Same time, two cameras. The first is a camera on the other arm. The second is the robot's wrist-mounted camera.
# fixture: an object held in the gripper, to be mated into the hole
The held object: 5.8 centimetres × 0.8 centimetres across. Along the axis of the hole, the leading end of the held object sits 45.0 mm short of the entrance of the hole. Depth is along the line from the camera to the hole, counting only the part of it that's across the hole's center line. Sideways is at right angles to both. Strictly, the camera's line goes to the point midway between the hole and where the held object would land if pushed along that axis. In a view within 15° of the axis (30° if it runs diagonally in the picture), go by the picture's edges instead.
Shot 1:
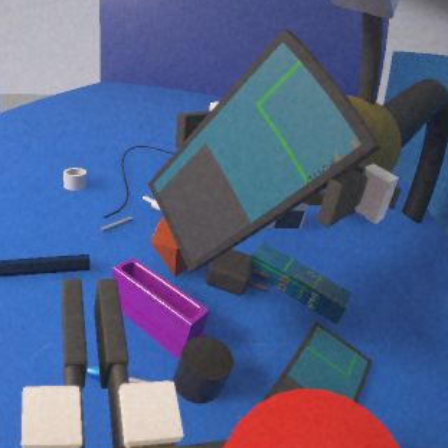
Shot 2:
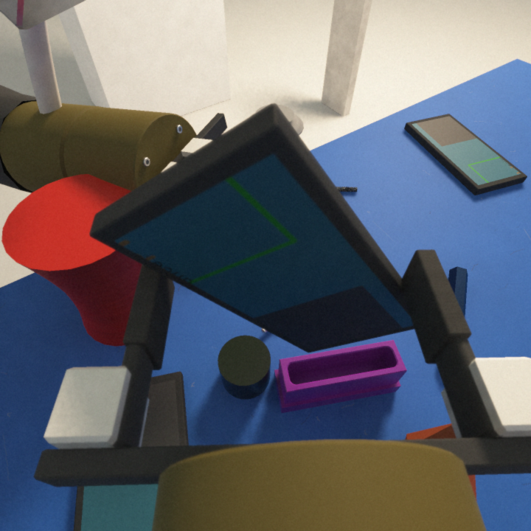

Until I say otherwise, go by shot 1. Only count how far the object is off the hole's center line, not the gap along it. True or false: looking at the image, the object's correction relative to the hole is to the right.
False
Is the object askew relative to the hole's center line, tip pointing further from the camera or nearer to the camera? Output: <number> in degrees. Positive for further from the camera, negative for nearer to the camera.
22
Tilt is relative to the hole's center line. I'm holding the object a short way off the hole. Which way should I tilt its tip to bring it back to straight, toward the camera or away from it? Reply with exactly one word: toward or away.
toward
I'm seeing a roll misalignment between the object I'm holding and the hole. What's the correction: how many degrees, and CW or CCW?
11° CCW
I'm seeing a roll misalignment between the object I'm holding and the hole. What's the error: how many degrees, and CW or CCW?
11° CW
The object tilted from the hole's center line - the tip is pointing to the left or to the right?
left
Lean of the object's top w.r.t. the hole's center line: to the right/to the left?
right
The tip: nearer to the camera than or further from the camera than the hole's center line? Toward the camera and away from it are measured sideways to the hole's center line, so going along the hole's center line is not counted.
further
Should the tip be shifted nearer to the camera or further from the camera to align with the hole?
nearer
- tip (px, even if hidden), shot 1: [172, 225]
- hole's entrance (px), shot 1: [159, 287]
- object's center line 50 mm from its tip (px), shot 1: [228, 176]
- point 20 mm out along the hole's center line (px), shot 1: [164, 262]
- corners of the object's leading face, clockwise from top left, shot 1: [147, 184], [156, 183], [198, 269], [189, 271]
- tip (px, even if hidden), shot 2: [362, 332]
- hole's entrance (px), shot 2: [342, 364]
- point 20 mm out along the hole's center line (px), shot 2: [349, 349]
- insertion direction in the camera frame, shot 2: [0.00, 0.61, 0.79]
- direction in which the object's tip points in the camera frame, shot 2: [0.56, 0.43, 0.71]
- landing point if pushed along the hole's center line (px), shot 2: [344, 369]
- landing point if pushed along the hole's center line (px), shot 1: [162, 285]
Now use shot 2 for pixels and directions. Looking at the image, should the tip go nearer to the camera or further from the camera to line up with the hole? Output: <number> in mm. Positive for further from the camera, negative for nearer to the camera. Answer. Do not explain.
2
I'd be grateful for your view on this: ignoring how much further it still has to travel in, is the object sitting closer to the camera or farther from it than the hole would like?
closer
